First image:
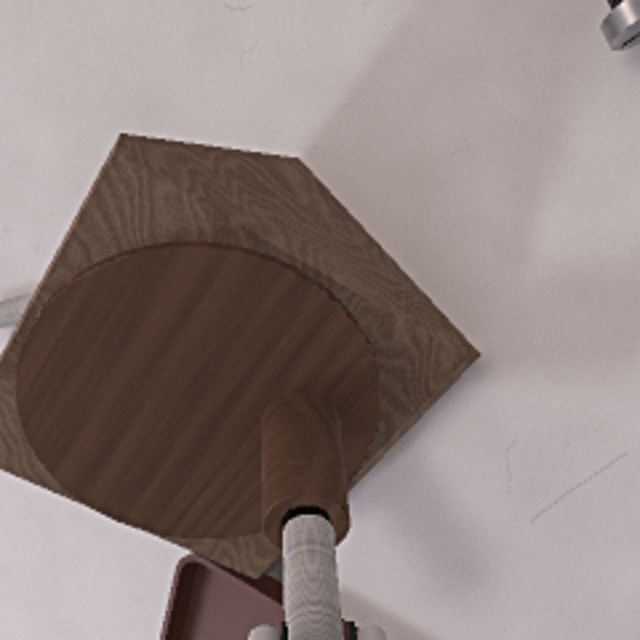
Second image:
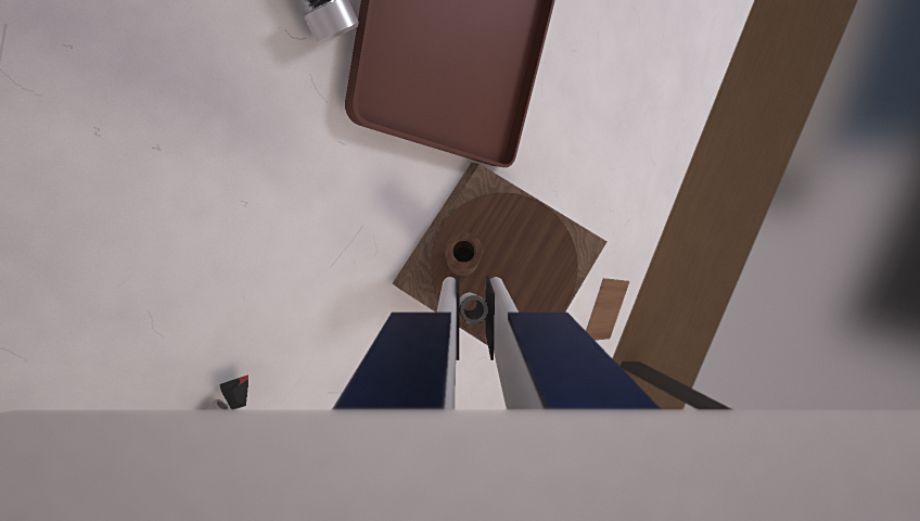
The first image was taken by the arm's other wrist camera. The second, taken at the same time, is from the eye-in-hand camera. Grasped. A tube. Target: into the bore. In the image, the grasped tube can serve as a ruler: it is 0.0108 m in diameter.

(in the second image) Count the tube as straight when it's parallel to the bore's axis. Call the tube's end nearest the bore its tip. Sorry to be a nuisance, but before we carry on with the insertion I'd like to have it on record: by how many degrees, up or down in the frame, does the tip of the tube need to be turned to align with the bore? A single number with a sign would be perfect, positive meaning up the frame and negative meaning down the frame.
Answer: -3°
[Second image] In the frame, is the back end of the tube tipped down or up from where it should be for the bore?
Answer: down
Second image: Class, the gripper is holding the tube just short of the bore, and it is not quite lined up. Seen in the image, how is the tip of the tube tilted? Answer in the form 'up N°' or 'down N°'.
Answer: up 3°
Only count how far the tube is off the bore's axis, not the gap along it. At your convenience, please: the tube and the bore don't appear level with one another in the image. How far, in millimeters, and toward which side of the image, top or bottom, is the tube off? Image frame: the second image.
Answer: Toward the bottom, 31.7 mm
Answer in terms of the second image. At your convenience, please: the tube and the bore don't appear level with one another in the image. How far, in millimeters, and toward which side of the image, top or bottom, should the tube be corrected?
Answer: Toward the top, 31.7 mm
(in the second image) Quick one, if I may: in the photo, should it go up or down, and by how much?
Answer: Up, 31.7 mm
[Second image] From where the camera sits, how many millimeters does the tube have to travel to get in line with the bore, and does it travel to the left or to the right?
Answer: 2.3 mm, to the left
